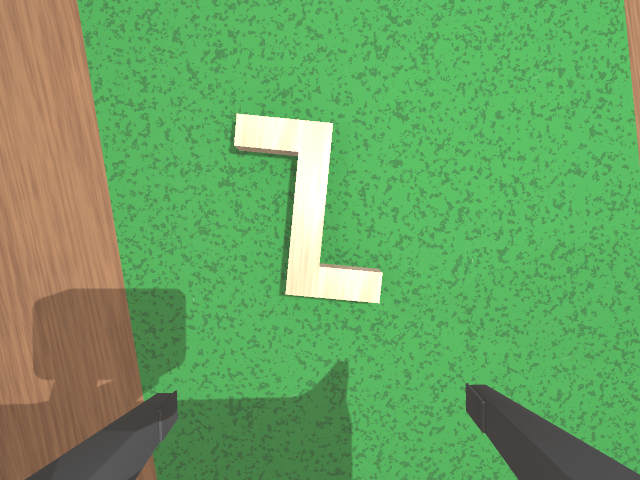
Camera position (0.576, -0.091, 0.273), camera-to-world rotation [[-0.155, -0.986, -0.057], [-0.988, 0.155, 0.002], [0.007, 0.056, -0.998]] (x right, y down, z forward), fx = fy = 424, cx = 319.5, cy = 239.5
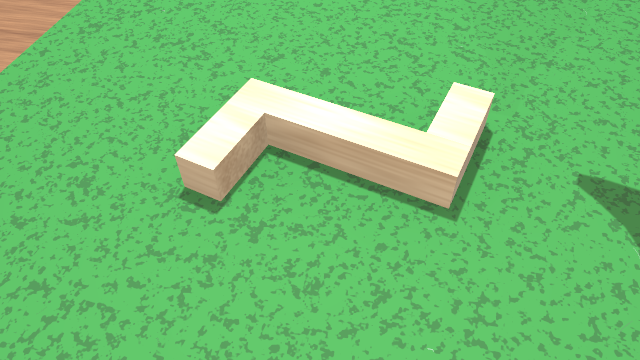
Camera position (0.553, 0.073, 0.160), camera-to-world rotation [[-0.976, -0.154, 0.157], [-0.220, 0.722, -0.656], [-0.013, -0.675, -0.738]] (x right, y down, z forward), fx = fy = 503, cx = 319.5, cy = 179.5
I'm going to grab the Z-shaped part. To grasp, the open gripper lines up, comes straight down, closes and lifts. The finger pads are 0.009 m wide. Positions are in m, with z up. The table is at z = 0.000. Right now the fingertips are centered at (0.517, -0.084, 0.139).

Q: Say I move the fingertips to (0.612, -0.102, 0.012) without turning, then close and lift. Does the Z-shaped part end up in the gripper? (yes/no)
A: yes
